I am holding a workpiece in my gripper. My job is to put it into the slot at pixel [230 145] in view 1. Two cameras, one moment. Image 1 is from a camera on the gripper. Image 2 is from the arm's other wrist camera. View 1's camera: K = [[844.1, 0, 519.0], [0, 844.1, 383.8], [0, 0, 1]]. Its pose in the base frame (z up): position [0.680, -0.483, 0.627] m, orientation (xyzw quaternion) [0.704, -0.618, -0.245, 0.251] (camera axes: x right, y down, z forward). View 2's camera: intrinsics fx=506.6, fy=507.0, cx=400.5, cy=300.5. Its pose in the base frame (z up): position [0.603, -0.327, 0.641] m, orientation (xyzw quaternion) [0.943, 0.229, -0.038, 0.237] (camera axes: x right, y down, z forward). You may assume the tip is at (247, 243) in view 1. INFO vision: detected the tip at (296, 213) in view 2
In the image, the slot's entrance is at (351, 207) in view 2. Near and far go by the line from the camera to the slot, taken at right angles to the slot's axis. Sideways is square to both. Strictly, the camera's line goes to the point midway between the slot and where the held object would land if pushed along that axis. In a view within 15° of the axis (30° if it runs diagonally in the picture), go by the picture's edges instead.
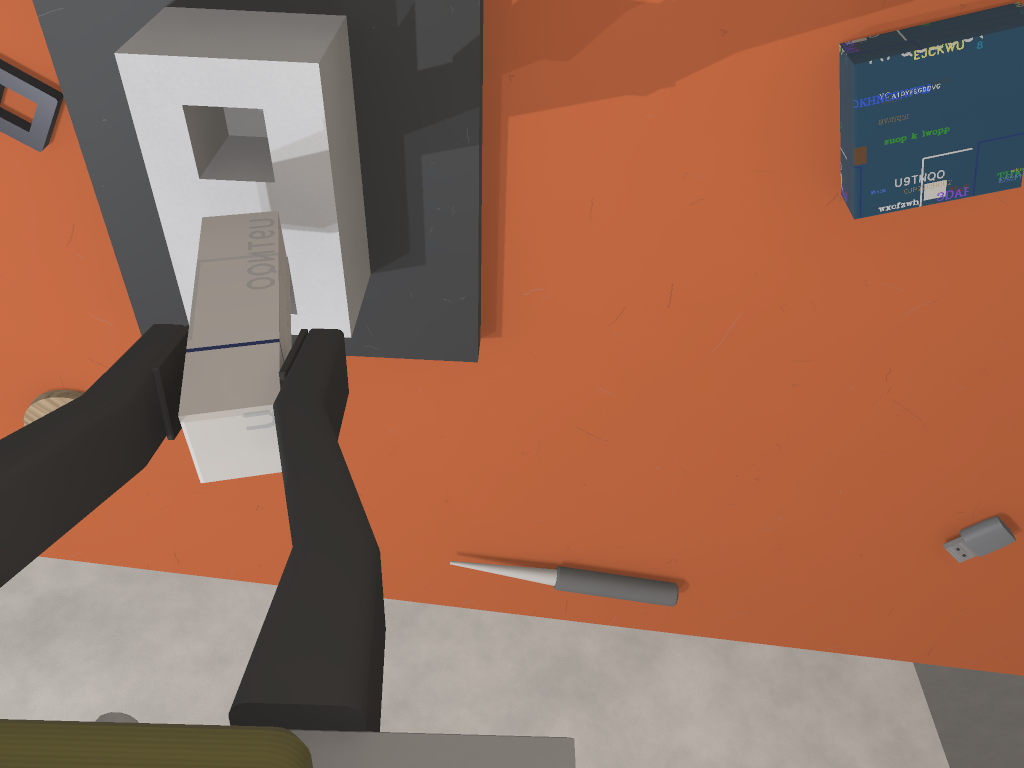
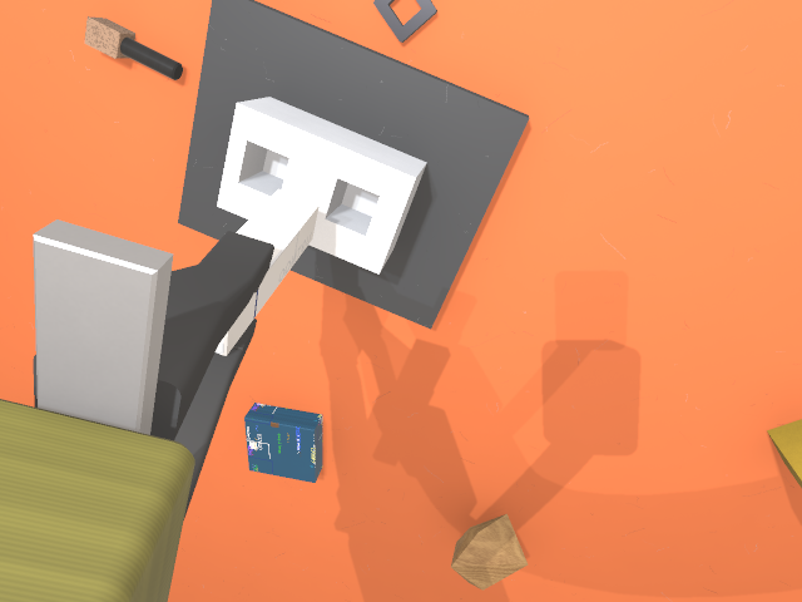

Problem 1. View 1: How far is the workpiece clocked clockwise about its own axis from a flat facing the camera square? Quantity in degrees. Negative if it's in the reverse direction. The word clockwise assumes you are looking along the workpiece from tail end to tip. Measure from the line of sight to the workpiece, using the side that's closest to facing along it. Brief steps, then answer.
Across its tip, its midline runs from (214, 246) to (280, 240)
Square to the camera, that would run from (213, 240) to (280, 246)
So it's rolled about 12° counterclockwise
Answer: -12
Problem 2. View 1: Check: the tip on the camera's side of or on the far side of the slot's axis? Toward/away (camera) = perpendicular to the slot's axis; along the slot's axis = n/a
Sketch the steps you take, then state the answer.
View 1: tip at (247, 243), slot at (230, 145)
View 2: tip at (296, 213), slot at (351, 207)
Let g be the gap along the axis, d the offset away from view 1's camera, and s the offset to the right in view 1
s ≈ 15.9 mm
In view 1 it looks 18.8 mm out along the axis: 0.53 g + 0.85 d - 0.05 s = 18.8
In view 2 it looks -14.9 mm across the axis (right is positive): -0.98 d - 0.17 s = -14.9
Solving: g = 17.0 mm, d = 12.4 mm
Answer: Far side
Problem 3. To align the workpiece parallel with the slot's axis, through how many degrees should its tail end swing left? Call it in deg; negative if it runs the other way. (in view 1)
12
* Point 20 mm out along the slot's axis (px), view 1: (206, 180)
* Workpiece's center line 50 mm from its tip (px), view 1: (242, 363)
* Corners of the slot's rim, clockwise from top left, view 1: (182, 104), (262, 109), (275, 182), (199, 178)
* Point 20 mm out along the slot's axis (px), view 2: (339, 220)
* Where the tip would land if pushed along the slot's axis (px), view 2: (310, 203)
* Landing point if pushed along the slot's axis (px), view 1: (264, 210)
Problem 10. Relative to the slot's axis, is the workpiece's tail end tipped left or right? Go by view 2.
Left
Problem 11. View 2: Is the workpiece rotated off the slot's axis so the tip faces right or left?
Right
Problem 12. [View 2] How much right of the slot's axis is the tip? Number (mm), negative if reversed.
-20.1
